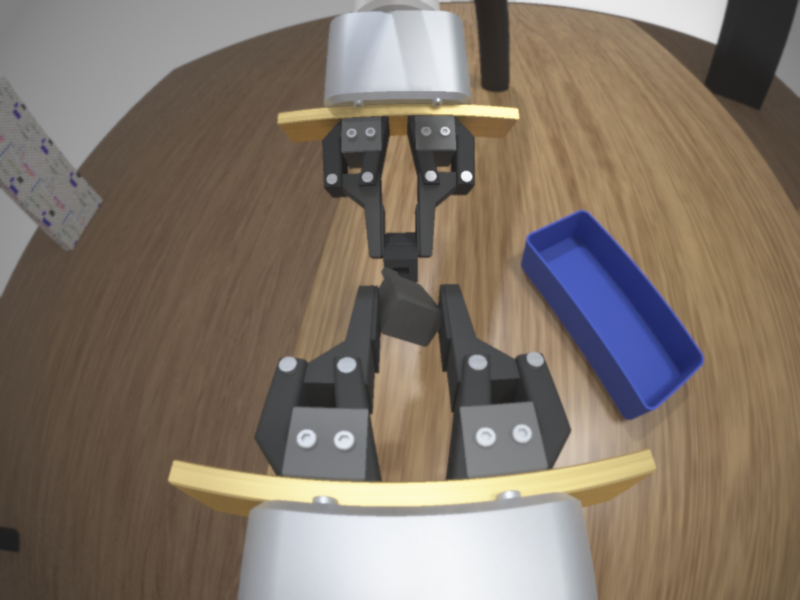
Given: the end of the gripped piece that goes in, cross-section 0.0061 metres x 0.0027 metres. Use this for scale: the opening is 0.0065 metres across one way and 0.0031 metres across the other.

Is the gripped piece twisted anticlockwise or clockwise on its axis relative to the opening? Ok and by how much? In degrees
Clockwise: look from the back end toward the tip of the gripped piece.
clockwise, 30°
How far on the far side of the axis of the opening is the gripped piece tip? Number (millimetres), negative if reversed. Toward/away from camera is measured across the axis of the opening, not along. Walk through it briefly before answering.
Tip at (389, 271), opening at (400, 271)
Gap along the axis ≈ 2.3 mm
Pushed straight in, it lands at (389, 269)
Its miss has a component of 1.7 px nearer to the camera
Scale that way ≈ 2.29 px/mm
Offset = 1.7 / 2.29 = 0.7 mm
So: -0.7
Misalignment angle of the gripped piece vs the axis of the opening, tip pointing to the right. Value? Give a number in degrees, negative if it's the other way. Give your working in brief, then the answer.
Tip at (389, 271)
30 mm back along its center line: (409, 314)
If it were straight, that would be at (386, 313)
The difference has a component of 22.9 px to the right
At about 3.19 px/mm, that's 22.9 / 3.19 = 7.2 mm
Its back end leans asin(7.2 / 30) = 14° that way, so its tip points to the left
So: -14
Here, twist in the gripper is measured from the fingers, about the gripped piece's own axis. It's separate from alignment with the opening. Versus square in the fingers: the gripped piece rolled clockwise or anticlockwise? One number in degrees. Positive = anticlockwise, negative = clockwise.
-31
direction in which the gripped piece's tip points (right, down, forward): [-0.24, -0.51, 0.82]
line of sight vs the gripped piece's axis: 30°
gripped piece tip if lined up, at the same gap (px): (400, 273)
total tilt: 14°
